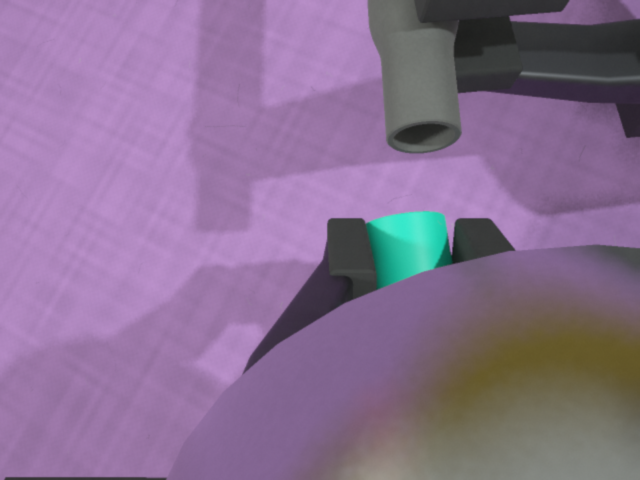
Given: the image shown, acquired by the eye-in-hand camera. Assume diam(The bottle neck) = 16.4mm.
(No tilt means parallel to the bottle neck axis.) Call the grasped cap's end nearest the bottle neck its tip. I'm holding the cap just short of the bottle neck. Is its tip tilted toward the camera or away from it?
Toward the camera.
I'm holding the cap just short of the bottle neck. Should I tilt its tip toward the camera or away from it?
Away from the camera.
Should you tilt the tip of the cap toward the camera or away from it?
away
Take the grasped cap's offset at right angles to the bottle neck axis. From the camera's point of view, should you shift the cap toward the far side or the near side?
The near side
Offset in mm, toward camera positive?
-27.7 mm
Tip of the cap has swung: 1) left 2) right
1
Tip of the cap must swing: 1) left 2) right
2
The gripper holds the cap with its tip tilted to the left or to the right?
The tip is tilted to the left.
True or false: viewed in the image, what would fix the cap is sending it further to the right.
True
